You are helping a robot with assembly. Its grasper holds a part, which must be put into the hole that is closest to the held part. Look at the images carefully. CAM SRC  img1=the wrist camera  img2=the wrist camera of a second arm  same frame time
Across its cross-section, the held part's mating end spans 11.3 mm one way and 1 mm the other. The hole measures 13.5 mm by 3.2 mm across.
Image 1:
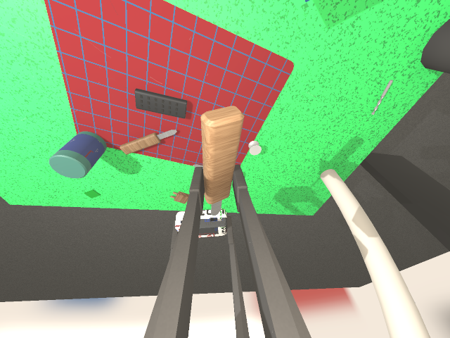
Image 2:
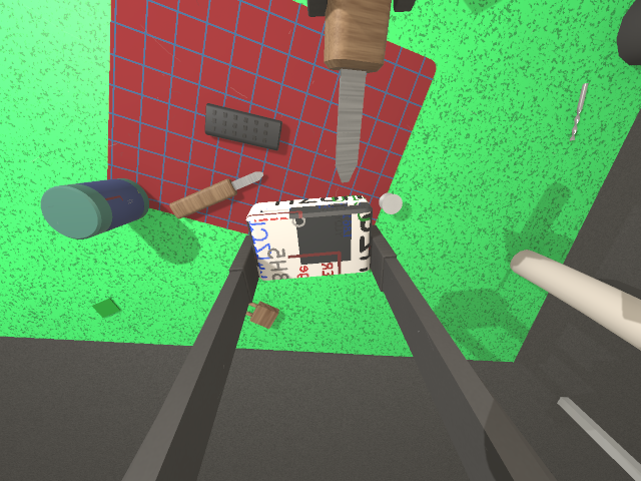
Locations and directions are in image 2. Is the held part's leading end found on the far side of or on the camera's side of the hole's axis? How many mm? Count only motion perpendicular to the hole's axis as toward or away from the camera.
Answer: 0.3 mm to the far side
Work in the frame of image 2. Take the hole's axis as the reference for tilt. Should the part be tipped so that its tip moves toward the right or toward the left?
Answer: Its tip should move toward the right.
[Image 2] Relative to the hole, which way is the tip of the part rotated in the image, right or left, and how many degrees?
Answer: Left, 5 degrees
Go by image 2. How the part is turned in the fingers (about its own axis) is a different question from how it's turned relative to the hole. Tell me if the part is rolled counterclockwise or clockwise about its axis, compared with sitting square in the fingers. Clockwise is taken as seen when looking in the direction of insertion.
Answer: counterclockwise
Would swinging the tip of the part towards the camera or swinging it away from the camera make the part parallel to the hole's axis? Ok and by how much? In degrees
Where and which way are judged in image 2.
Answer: 1° away
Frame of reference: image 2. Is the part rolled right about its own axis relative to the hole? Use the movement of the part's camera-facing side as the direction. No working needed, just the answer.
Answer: yes
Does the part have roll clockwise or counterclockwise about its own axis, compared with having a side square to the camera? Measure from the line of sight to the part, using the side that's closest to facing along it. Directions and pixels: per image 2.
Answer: counterclockwise
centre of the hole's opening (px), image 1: (216, 219)
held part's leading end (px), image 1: (215, 215)
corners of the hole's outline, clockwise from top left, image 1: (210, 218), (221, 217), (222, 220), (210, 220)
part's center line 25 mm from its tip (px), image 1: (216, 205)
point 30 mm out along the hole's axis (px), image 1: (214, 208)
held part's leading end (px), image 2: (345, 182)
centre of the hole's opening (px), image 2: (345, 204)
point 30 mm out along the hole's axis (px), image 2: (344, 138)
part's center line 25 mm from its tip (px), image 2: (349, 123)
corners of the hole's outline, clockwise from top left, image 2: (331, 204), (358, 202), (359, 204), (332, 206)
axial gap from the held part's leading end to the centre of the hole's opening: 10.9 mm
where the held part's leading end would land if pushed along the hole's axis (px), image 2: (345, 204)
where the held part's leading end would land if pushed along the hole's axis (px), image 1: (216, 218)
